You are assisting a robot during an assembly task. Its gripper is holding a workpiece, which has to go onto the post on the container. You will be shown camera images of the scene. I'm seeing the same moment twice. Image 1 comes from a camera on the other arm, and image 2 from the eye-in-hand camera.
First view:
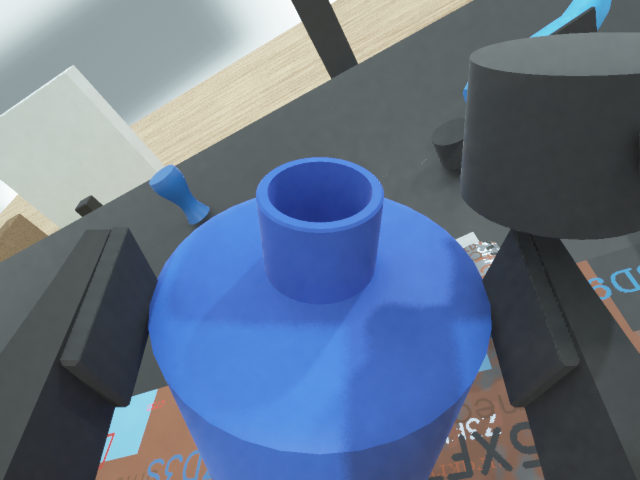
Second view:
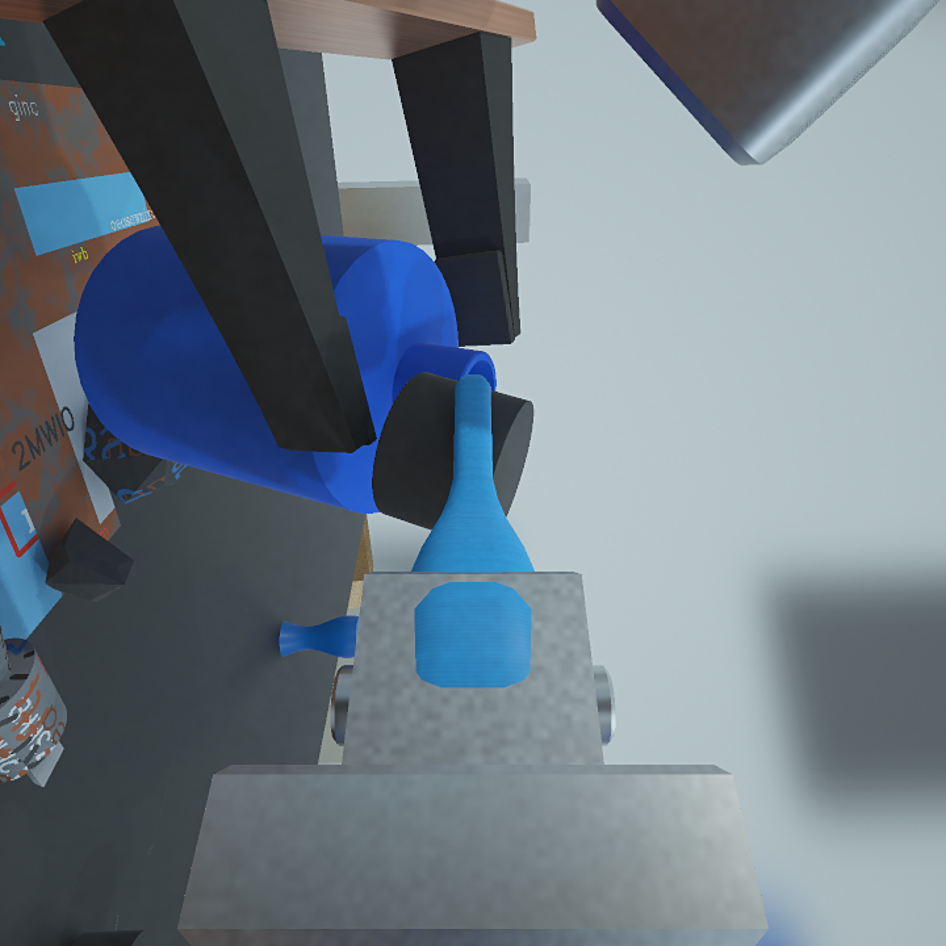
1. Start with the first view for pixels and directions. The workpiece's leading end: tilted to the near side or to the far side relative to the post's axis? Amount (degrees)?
Near side, 7°
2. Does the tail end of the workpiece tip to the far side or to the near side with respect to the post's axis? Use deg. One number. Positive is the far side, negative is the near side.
7
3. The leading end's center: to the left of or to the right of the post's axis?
Right
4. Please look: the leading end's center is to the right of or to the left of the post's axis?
Right
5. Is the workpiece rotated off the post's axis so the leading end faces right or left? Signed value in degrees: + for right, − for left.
9
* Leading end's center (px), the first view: [552, 192]
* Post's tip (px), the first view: [320, 189]
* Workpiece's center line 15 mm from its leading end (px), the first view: [578, 72]
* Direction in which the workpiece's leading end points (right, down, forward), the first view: [0.11, 0.84, 0.54]
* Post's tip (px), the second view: [478, 397]
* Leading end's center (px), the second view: [406, 443]
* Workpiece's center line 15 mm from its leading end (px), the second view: [495, 470]
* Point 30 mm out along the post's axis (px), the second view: [627, 423]
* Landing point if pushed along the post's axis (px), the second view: [393, 440]
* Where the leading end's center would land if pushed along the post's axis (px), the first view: [546, 206]
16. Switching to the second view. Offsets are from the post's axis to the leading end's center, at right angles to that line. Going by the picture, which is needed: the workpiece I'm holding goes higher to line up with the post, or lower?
higher
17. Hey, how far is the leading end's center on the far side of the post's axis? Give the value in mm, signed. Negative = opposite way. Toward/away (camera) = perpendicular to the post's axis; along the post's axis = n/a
-29
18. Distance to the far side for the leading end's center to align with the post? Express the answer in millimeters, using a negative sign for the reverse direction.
29
